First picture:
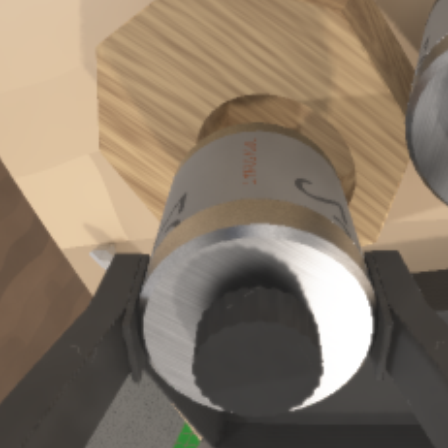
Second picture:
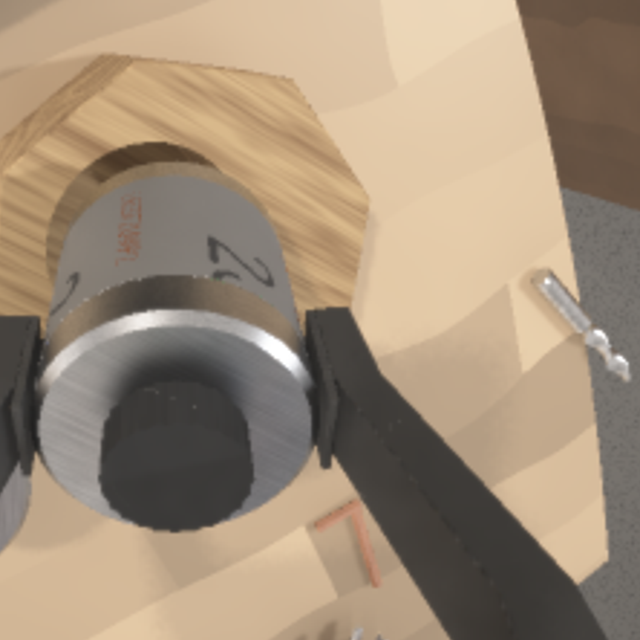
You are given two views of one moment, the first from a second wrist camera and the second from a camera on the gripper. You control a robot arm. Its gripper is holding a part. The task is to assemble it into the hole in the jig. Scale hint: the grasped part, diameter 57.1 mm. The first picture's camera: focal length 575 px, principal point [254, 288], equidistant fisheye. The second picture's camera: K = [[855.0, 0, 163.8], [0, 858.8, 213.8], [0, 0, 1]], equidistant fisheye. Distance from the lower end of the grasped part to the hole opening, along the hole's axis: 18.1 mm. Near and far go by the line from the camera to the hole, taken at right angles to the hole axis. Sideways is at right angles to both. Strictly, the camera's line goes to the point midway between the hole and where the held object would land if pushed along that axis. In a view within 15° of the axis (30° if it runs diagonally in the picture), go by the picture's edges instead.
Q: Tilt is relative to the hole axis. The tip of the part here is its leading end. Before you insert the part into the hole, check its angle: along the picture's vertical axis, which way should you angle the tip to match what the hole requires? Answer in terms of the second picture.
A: Down
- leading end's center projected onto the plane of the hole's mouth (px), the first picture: [272, 171]
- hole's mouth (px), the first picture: [273, 168]
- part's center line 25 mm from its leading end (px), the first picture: [256, 239]
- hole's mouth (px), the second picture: [148, 246]
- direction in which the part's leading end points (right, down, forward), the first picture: [0.00, -0.57, 0.82]

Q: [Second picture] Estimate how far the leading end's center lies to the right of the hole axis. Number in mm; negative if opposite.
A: 0.4
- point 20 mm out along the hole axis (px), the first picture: [255, 201]

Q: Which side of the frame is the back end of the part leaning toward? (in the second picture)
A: Left

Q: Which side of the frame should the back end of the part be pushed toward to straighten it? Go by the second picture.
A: Right
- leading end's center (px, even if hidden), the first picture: [256, 201]
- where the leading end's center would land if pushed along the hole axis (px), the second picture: [150, 241]
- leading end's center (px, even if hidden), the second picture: [171, 258]
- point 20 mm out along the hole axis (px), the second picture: [172, 266]
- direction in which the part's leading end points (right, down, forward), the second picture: [0.00, -0.45, 0.89]

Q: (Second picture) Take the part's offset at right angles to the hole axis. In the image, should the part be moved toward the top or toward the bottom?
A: Bottom

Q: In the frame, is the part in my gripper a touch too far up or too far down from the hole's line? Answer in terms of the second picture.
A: up

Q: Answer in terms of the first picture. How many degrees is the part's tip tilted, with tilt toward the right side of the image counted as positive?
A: -12°

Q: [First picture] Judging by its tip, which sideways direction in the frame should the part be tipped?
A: Right
